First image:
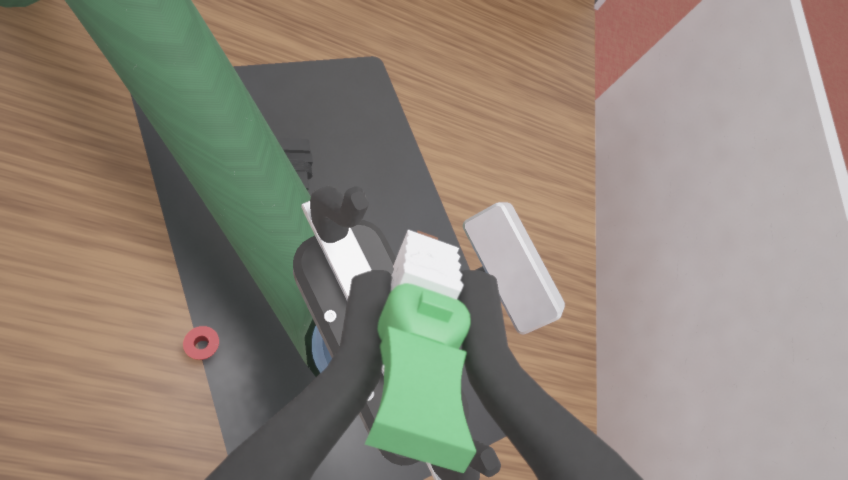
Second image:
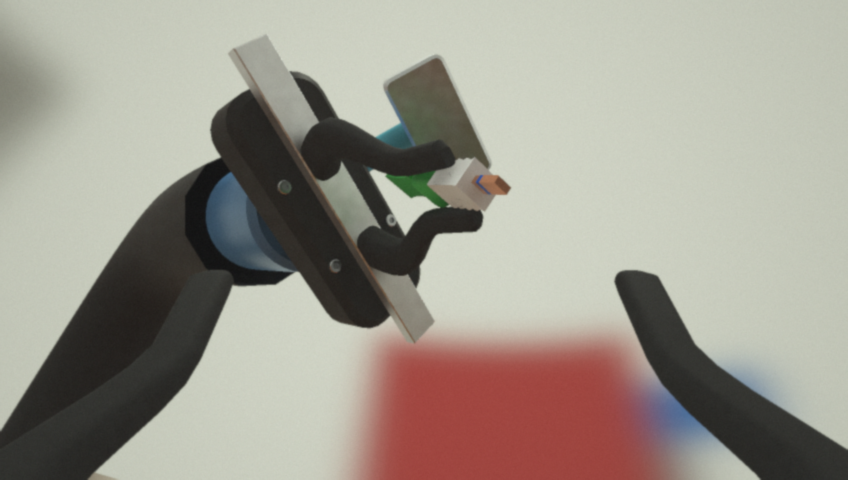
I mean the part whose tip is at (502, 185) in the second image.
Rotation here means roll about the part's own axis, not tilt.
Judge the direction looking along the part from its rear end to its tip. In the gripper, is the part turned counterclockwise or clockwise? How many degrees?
Clockwise, 21 deg

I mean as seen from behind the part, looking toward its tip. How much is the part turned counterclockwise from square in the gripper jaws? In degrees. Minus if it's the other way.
-21
